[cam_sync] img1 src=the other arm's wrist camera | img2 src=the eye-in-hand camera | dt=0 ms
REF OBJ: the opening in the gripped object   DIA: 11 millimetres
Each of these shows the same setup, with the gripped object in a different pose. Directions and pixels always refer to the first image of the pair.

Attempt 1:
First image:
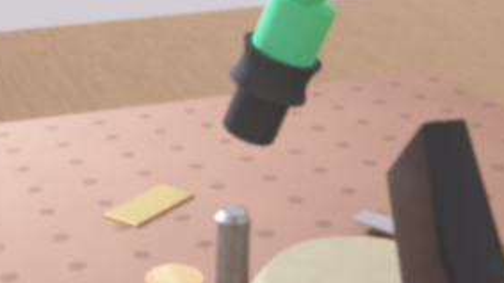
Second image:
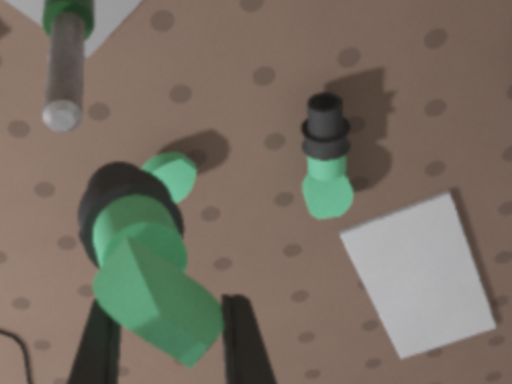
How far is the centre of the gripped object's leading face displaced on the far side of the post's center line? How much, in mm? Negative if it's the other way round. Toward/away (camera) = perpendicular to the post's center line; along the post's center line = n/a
-14.1
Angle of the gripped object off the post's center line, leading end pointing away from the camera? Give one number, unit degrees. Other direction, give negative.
+4
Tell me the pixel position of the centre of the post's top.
(233, 211)

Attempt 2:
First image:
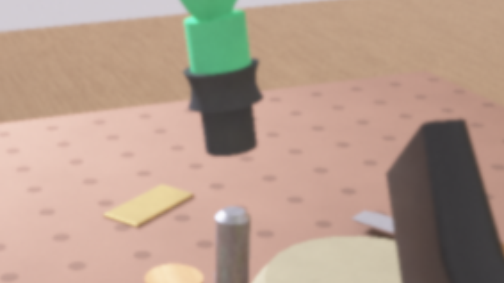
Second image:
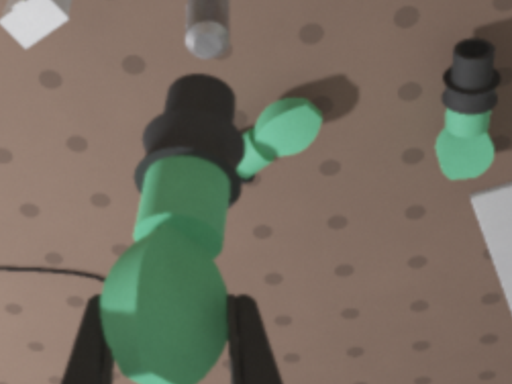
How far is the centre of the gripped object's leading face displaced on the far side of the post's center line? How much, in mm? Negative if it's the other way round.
+1.0
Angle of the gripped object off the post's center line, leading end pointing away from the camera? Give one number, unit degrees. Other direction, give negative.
-4
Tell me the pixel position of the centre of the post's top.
(233, 211)

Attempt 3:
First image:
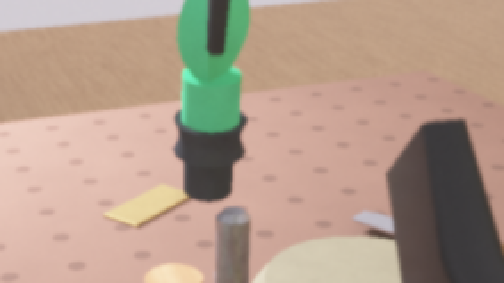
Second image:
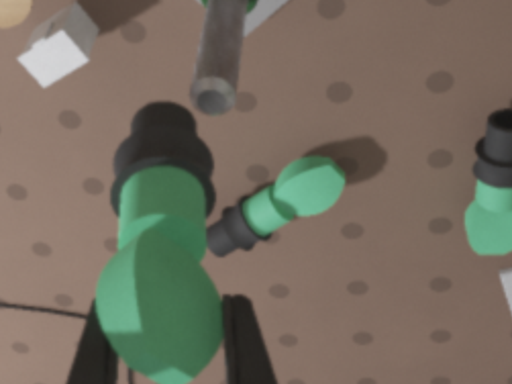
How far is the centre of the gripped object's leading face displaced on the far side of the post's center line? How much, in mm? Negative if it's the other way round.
+9.3
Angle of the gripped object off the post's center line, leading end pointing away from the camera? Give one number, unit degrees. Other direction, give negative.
+7
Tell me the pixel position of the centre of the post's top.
(233, 211)
